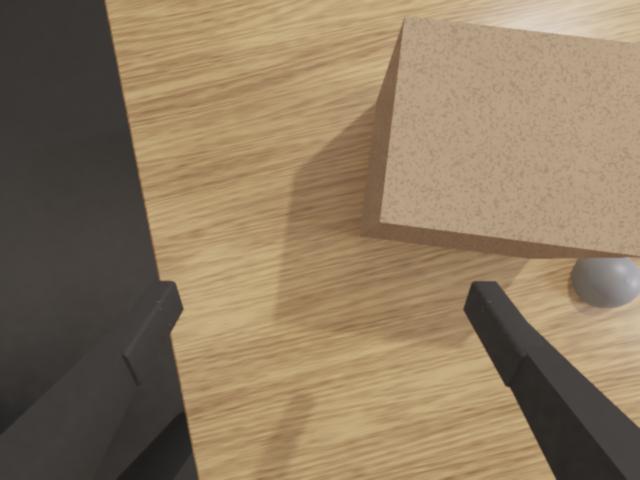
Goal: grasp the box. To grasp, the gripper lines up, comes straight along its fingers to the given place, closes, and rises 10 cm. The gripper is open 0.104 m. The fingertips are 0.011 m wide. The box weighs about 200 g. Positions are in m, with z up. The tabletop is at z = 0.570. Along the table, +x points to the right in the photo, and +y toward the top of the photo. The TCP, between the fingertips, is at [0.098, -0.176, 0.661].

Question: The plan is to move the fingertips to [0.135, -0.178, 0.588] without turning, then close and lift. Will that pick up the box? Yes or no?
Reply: No

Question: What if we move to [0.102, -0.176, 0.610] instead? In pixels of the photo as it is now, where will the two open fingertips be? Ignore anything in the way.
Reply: [232, 285] and [429, 285]

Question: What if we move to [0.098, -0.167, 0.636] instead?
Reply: [206, 269] and [439, 269]

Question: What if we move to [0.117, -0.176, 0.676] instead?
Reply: [218, 300] and [550, 301]

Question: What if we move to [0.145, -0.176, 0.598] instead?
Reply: [315, 283] and [499, 283]

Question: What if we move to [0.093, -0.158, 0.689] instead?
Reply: [118, 240] and [496, 240]

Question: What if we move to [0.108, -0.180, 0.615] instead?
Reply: [241, 295] and [445, 295]

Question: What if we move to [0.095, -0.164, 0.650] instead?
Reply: [187, 263] and [447, 263]

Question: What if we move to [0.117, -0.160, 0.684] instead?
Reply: [212, 250] and [569, 250]
